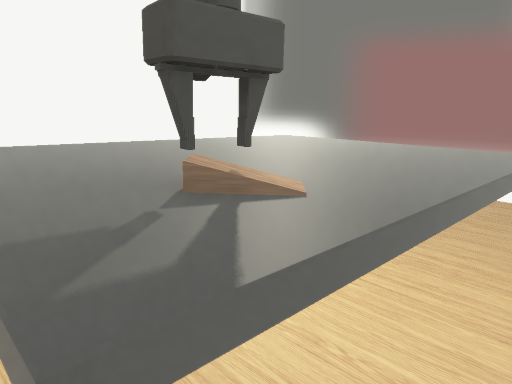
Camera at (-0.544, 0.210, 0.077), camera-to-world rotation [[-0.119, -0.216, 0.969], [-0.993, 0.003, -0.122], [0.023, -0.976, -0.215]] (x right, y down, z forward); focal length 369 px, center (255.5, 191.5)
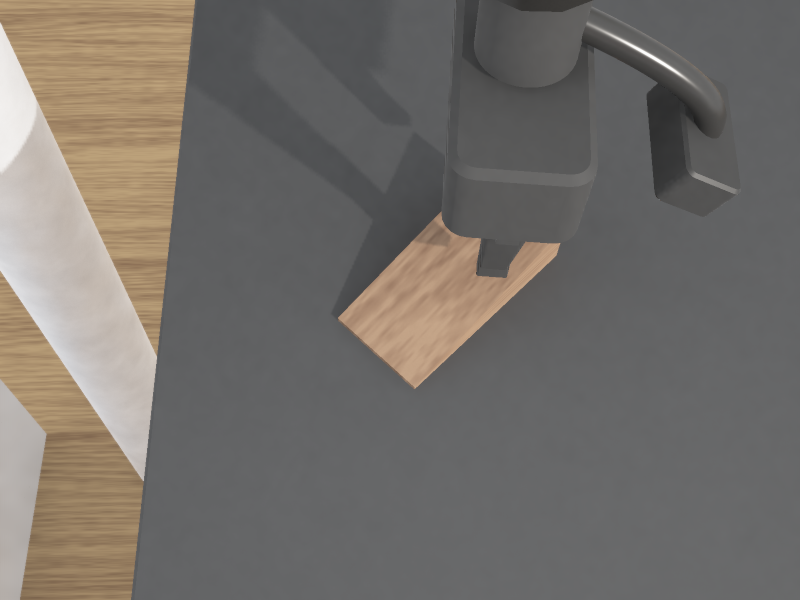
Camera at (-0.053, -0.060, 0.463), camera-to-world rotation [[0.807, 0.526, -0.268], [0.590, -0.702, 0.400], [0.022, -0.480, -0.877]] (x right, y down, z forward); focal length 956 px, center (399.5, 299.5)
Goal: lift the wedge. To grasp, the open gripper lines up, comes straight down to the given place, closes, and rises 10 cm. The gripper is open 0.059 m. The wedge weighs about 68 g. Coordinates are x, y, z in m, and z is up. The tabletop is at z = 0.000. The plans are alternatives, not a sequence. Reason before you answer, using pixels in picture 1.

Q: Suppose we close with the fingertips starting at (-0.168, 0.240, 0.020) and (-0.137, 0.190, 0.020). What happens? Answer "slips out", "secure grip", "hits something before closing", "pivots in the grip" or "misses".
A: Open fingertips: (180, 166) and (228, 162)
Their height above the table: 0.020 m
Way in: clear.
The fingers overlap it by 0.010 m from their tips.
They meet a corner or a slope.
That's too steep for friction to hold.
Answer: slips out

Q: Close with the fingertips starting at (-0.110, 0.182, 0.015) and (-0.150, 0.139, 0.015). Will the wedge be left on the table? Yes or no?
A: Open fingertips: (234, 163) and (276, 169)
Their height above the table: 0.015 m
Way in: clear.
Between the pads: nothing. They close 0.005 m short of it.
Answer: Yes
